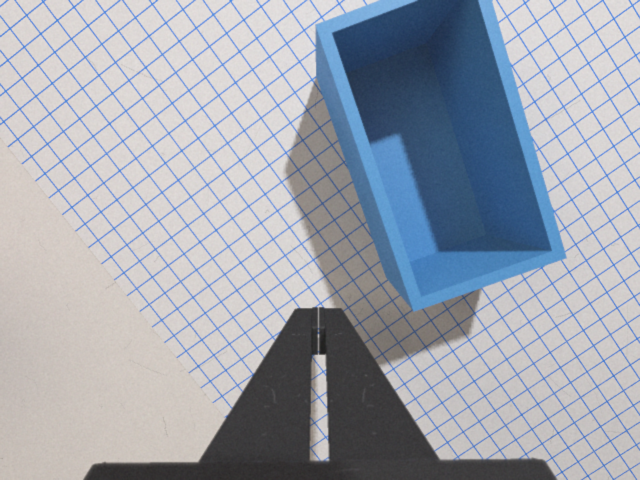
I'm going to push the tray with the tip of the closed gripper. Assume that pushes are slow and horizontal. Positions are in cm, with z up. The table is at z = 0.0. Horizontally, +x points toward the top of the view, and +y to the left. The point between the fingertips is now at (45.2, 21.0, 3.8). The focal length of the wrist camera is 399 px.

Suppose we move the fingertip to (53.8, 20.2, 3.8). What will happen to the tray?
It slides, and turns clockwise by about 15° (seen from above).

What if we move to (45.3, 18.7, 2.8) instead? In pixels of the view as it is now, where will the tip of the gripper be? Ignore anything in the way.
(375, 311)
